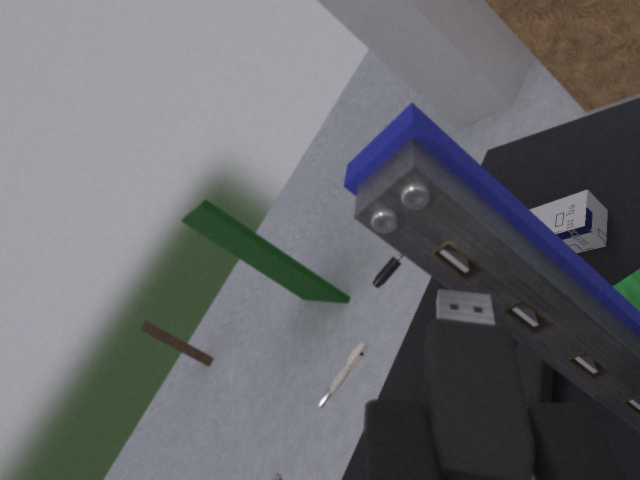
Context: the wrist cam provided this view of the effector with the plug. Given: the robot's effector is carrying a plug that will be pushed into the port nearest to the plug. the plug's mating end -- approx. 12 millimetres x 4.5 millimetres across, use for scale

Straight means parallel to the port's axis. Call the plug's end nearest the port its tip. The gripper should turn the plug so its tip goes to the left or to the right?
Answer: So the tip goes to the left.
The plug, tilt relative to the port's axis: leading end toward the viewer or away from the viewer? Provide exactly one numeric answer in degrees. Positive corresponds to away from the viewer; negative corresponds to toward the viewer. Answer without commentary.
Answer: 3
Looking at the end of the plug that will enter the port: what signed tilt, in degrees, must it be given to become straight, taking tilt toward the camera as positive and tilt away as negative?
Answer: 3°
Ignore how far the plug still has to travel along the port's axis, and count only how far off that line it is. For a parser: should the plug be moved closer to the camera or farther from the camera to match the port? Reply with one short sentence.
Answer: It should be moved closer to the camera.
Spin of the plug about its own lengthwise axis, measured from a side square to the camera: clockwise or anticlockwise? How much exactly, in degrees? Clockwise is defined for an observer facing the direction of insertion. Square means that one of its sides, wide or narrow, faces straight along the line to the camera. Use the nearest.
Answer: Clockwise, 13°
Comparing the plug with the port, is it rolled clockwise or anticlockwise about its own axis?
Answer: Anticlockwise
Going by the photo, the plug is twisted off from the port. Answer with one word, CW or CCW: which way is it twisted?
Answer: CCW
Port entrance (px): (457, 261)
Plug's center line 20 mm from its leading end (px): (469, 366)
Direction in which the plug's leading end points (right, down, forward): [0.18, -0.59, 0.79]
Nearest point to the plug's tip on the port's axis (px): (461, 285)
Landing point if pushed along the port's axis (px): (459, 273)
